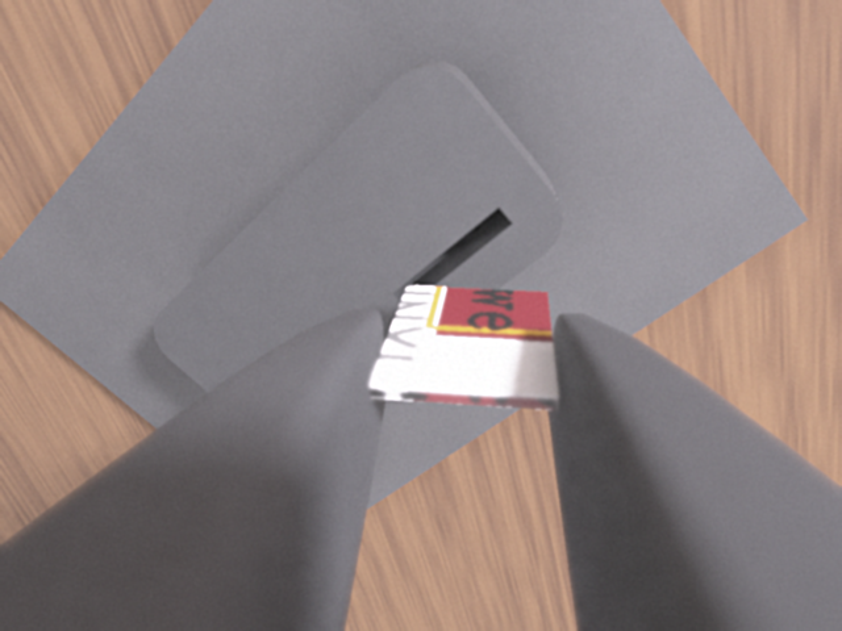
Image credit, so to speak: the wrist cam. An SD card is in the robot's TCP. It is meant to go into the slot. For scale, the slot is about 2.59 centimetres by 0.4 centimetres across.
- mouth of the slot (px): (450, 259)
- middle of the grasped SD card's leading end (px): (476, 293)
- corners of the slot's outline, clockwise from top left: (392, 293), (498, 207), (513, 223), (406, 308)
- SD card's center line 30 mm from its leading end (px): (462, 389)
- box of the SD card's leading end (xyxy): [407, 285, 547, 302]
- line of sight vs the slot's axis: 21°
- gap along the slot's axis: 0.90 cm
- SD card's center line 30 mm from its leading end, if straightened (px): (474, 386)
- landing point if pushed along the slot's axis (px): (476, 274)
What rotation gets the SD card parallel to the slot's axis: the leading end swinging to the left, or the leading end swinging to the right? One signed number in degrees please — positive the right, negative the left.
-3
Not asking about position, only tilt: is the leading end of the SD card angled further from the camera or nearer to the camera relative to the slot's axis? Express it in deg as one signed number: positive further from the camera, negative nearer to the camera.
-1
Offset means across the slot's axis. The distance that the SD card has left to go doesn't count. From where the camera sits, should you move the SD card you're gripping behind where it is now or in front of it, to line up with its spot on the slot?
In front
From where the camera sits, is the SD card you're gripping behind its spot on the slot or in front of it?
Behind
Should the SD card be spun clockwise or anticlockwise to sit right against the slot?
anticlockwise
